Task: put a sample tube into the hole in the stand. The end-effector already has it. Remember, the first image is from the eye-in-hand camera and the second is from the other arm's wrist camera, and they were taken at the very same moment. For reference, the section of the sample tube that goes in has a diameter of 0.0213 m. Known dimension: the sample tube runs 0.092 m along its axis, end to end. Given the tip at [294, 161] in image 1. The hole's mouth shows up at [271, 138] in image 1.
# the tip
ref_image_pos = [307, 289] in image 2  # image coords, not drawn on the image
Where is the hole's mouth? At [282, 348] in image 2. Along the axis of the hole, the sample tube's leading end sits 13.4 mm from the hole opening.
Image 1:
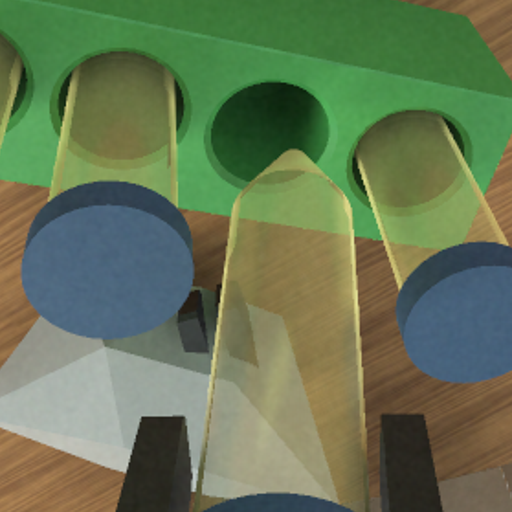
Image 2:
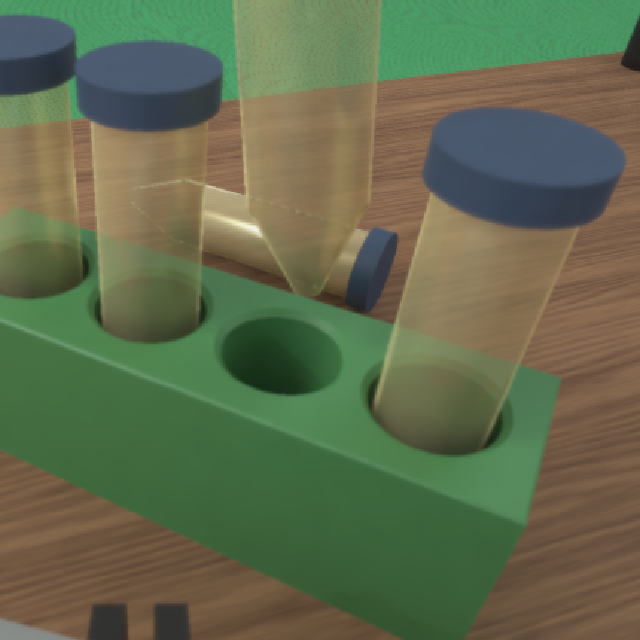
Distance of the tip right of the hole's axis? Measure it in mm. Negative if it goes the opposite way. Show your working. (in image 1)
Tip at [294, 161], hole at [271, 138]
Gap along the axis ≈ 13.4 mm
Pushed straight in, it lands at [286, 126]
Its miss has a component of 17.0 px right
Scale that way ≈ 4.88 px/mm
Offset = 17.0 / 4.88 = 3.5 mm
Answer: 3.5
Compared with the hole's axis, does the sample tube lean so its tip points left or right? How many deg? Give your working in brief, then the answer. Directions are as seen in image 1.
Tip at [294, 161]
50 mm back along its center line: [287, 346]
If it were straight, that would be at [334, 342]
The difference has a component of 47.1 px left
At about 6.84 px/mm, that's 47.1 / 6.84 = 6.9 mm
Its rear end leans asin(6.9 / 50) = 8° that way, so its tip points right
Answer: 8° right
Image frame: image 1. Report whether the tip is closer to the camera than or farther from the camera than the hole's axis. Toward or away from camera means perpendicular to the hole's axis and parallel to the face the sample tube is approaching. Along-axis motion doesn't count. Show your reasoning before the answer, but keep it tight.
Image 1: tip at [294, 161], hole at [271, 138]
Image 2: tip at [307, 289], hole at [282, 348]
Let g be the gap along the axis, d the offset away from image 1's camera, and s the offset to the right in image 1
s ≈ 3.5 mm
In image 1 it looks 5.1 mm out along the axis: 0.52 g + 0.85 d - 0.01 s = 5.1
In image 2 it looks 12.0 mm out along the axis: 0.77 g - 0.63 d + 0.09 s = 12.0
Solving: g = 13.4 mm, d = -2.2 mm
Answer: closer
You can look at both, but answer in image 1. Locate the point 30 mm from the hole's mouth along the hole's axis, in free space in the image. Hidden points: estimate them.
[288, 224]
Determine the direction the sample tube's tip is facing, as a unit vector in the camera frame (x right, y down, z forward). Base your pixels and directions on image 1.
[0.01, -0.49, 0.87]
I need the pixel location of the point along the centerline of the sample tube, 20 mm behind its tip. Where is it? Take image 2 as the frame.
[307, 194]
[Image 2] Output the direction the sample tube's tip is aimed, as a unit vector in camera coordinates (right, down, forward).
[0.13, 0.76, 0.64]
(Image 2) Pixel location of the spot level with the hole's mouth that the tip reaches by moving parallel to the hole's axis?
[298, 342]
